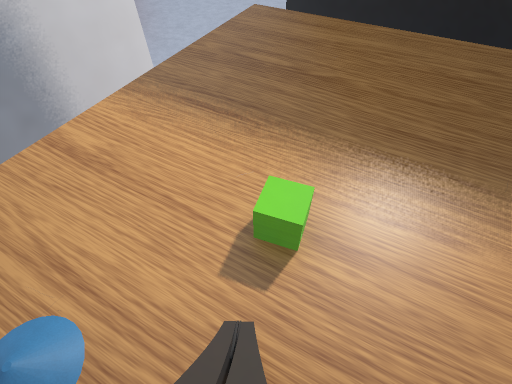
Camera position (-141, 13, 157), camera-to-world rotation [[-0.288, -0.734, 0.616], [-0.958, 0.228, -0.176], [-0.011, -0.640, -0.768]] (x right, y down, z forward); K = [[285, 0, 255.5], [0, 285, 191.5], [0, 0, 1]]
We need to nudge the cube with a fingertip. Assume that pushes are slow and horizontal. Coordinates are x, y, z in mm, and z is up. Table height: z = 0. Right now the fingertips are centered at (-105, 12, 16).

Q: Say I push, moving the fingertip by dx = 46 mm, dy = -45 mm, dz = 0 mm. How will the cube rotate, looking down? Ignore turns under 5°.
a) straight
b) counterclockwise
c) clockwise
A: b
